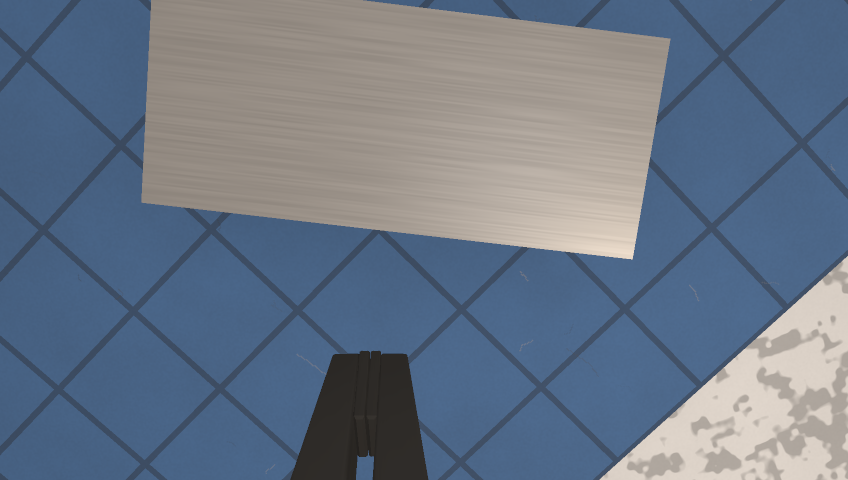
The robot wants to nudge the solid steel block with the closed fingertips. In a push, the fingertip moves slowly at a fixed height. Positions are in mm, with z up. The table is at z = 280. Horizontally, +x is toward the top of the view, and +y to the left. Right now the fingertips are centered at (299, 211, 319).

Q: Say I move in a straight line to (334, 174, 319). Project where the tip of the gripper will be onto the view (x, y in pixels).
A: (552, 201)

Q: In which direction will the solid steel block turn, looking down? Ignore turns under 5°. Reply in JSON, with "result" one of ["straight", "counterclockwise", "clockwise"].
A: {"result": "counterclockwise"}
